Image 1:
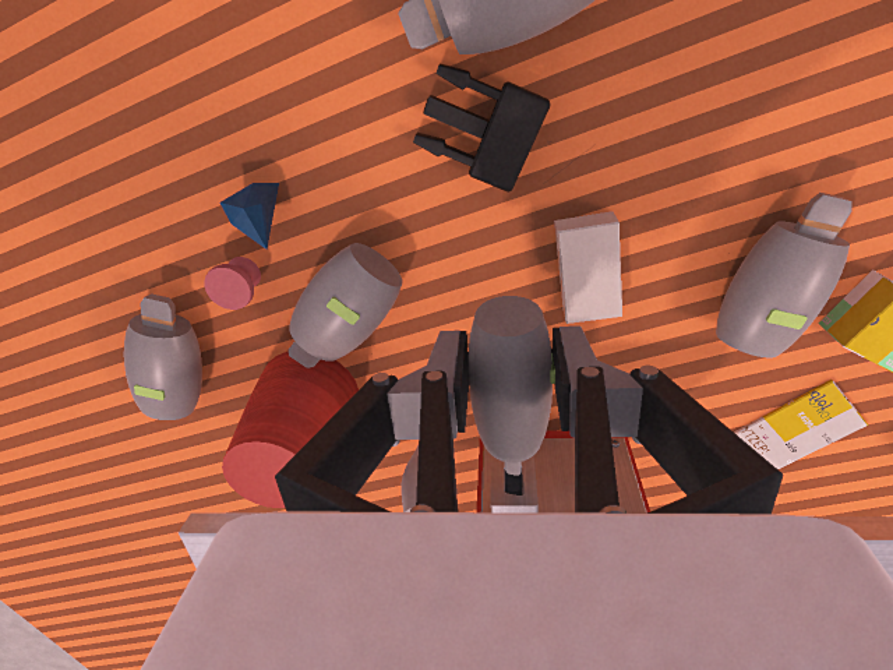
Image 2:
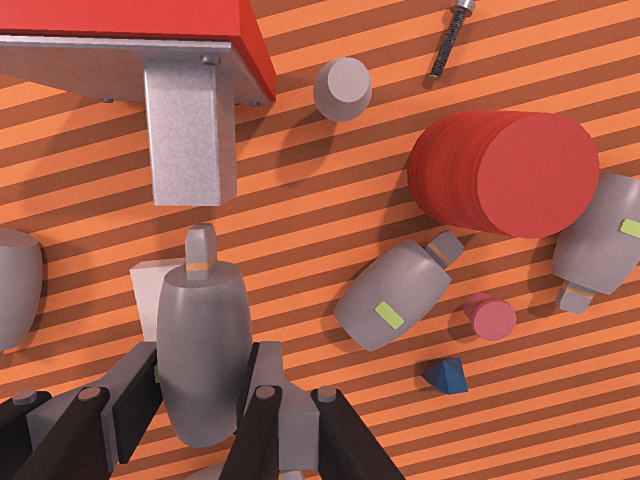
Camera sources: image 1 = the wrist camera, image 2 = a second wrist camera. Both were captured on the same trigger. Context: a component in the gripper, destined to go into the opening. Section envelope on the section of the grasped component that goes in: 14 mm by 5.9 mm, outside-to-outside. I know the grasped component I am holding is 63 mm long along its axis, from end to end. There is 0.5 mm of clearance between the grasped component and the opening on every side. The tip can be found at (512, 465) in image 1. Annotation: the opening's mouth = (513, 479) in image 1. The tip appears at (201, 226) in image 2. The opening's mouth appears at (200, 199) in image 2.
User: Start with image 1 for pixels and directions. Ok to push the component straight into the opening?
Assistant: Yes. It's lined up and straight, so slide it straight in.
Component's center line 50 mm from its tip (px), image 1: (509, 350)
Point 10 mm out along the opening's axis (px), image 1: (512, 460)
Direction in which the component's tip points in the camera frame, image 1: [0.09, 0.86, 0.51]
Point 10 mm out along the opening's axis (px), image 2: (201, 234)
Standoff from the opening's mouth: 7.6 mm
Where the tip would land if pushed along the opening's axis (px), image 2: (199, 199)
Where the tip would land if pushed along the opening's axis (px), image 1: (513, 479)
